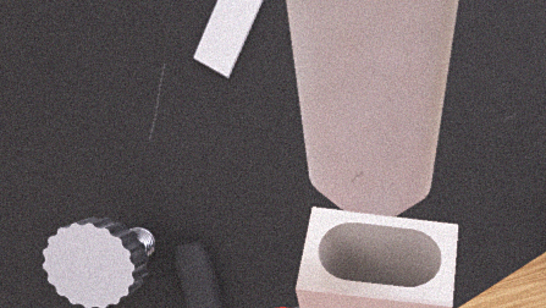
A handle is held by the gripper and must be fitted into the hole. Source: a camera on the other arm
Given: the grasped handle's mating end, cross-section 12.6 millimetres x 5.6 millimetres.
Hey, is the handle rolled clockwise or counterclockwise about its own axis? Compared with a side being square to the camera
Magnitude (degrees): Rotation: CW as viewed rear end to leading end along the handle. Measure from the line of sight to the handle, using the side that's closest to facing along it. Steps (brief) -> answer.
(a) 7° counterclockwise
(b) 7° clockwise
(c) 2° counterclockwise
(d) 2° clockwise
Across its leading end, its midline runs from (336, 197) to (404, 205)
Square to the camera, that would run from (335, 200) to (404, 202)
So it's rolled about 7° clockwise
=> b

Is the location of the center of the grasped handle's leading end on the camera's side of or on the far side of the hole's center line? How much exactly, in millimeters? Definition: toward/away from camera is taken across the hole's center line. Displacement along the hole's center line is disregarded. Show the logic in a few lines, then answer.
Leading end at (370, 201), hole at (380, 253)
Gap along the axis ≈ 11.0 mm
Pushed straight in, it lands at (370, 253)
Its miss has a component of 0.0 px towards the camera
Scale that way ≈ 6.84 px/mm
Offset = 0.0 / 6.84 = 0.0 mm
=> 0.0 mm

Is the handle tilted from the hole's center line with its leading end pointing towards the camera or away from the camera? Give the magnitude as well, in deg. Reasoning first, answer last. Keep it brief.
If it were straight, the handle would be seen about 36° from end-on
It's seen about 36° from end-on
Its rear end leans 36 - 36 = 0°
=> 0°

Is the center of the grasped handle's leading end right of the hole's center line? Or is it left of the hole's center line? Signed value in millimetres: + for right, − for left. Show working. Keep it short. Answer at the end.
Leading end at (370, 201), hole at (380, 253)
Gap along the axis ≈ 11.0 mm
Pushed straight in, it lands at (370, 253)
Its miss has a component of 10.1 px left
Scale that way ≈ 8.01 px/mm
Offset = 10.1 / 8.01 = 1.3 mm
=> -1.3
